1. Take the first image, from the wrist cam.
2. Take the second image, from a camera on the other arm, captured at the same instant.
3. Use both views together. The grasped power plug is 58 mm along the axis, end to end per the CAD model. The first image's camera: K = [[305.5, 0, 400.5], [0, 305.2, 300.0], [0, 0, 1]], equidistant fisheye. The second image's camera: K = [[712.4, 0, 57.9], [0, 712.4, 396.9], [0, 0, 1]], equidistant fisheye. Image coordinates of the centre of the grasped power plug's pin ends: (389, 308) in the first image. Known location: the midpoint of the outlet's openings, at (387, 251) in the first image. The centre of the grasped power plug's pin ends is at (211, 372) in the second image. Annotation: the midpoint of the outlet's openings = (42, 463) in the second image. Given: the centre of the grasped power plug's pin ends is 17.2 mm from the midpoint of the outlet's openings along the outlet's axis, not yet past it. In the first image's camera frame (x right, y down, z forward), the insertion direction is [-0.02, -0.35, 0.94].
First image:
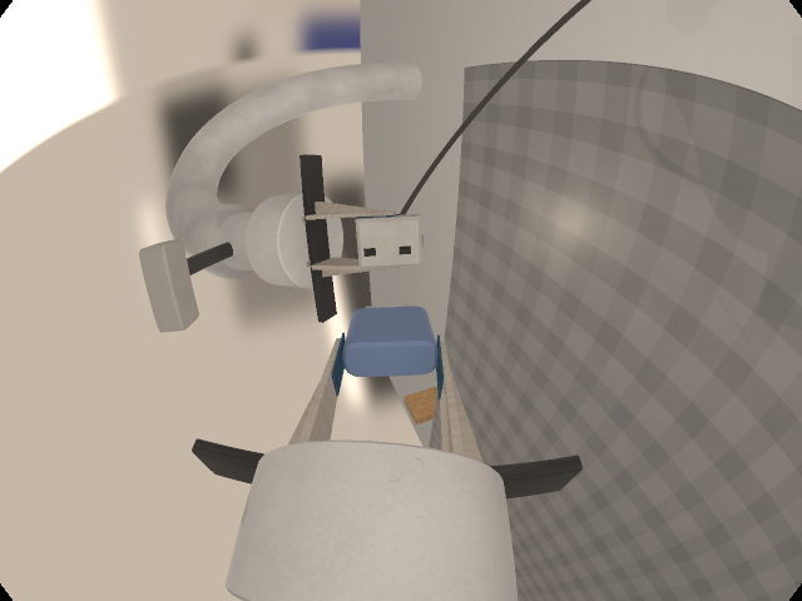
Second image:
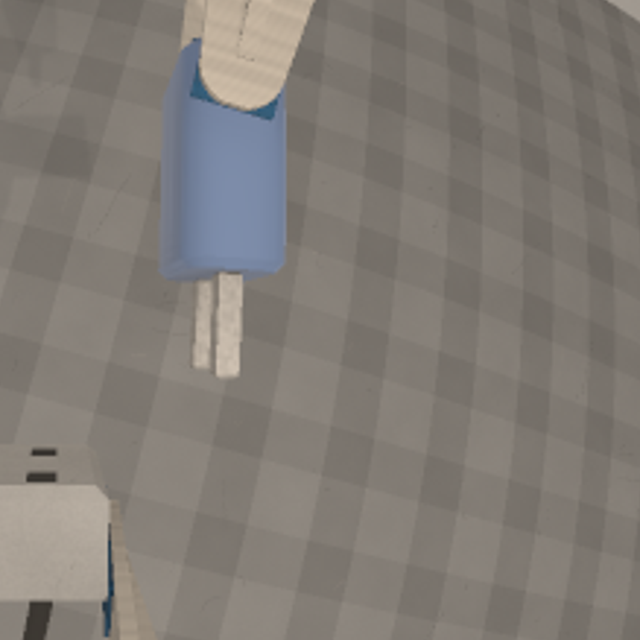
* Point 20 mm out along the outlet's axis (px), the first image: (386, 258)
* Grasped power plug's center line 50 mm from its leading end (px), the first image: (390, 352)
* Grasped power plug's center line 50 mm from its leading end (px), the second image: (217, 111)
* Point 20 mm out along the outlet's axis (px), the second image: (42, 356)
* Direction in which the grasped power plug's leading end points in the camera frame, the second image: [-0.03, 0.99, 0.10]
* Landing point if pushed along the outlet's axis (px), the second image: (208, 462)
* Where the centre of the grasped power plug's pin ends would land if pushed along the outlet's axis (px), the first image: (389, 298)
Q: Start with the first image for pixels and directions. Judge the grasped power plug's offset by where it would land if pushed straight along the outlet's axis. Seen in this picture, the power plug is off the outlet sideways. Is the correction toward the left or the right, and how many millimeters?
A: Toward the left, 3 mm
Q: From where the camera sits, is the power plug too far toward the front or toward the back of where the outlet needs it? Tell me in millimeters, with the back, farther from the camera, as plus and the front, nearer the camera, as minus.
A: +31 mm
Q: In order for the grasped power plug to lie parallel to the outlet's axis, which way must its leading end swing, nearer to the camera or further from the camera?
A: Further
